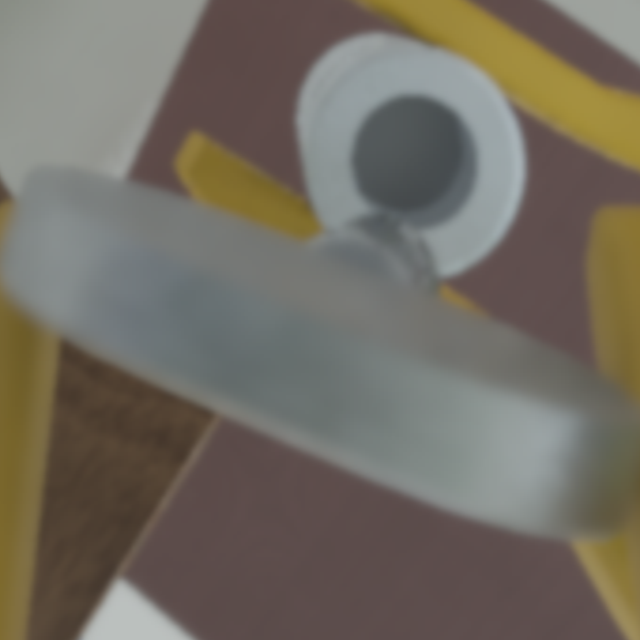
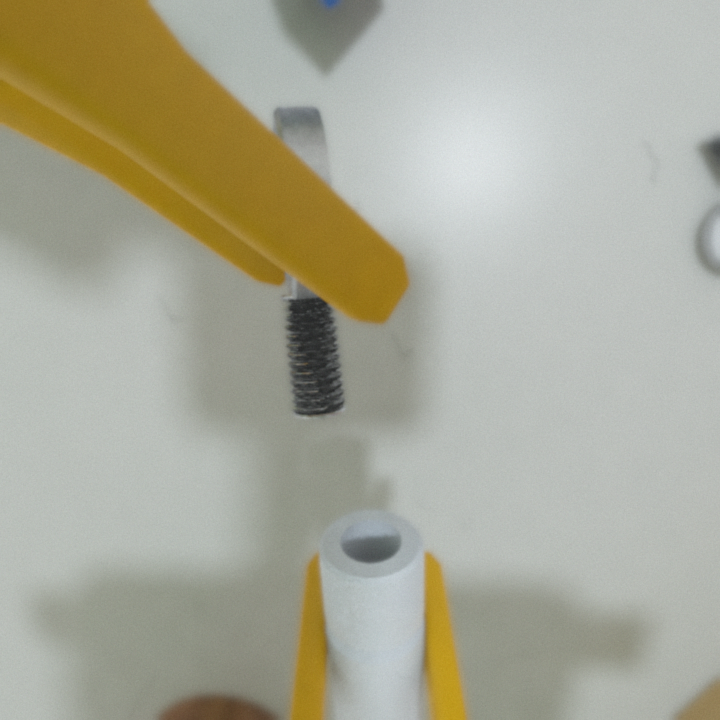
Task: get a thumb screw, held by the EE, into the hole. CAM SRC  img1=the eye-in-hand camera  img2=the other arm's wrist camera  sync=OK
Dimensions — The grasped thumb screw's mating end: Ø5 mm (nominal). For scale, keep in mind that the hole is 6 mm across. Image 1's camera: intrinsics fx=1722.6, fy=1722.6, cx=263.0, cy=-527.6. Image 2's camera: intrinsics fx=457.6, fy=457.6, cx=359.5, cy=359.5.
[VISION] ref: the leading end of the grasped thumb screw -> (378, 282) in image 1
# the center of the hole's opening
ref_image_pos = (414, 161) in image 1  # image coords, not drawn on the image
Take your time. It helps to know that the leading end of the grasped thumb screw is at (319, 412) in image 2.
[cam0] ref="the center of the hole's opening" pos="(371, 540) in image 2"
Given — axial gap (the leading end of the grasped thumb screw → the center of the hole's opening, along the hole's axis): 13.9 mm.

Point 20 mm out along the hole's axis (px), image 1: (457, 212)
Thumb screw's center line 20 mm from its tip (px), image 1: (300, 351)
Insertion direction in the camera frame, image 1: [0.01, 0.29, 0.96]
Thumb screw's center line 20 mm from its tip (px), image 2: (295, 176)
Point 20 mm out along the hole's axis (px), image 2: (361, 346)
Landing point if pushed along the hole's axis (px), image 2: (330, 537)
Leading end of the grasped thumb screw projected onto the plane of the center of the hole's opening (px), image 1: (361, 235)
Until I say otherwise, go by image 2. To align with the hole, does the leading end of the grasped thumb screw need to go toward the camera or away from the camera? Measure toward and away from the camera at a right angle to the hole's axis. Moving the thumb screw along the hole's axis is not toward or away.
Toward
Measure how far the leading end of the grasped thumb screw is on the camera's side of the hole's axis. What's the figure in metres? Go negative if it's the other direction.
-0.0008
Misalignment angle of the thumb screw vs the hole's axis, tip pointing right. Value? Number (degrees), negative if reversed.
1
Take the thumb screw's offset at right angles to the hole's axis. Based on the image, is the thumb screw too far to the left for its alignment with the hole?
Yes
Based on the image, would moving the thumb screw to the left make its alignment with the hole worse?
Yes
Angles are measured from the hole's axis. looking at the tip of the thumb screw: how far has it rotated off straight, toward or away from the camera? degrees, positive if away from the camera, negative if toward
-10°
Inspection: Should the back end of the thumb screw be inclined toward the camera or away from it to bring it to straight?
The back end should be inclined 10° toward the camera.
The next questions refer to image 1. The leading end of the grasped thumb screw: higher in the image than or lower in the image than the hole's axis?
Lower
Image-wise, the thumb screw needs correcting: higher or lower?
Higher
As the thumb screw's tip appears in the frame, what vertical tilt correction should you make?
Tip tilted up
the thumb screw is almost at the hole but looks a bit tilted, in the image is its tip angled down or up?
its tip is angled down.
